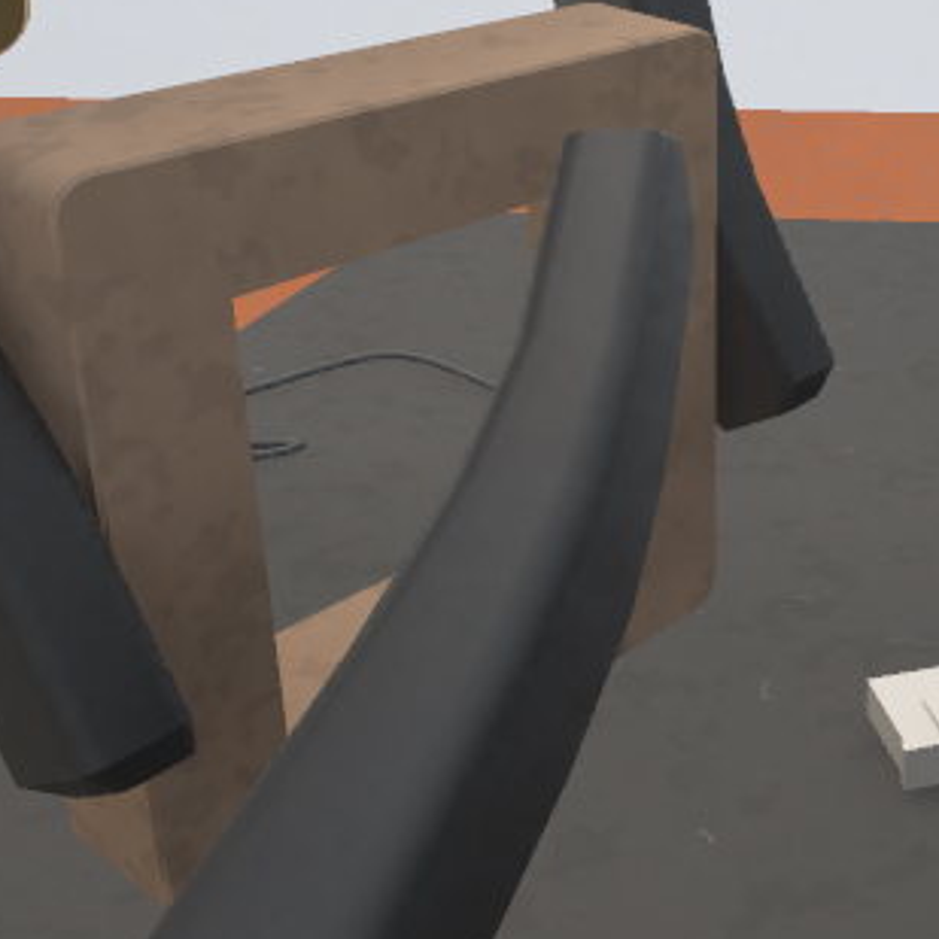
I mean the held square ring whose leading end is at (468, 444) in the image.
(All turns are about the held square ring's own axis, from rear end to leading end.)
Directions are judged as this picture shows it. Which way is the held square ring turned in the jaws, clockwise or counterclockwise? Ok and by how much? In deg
clockwise, 2°
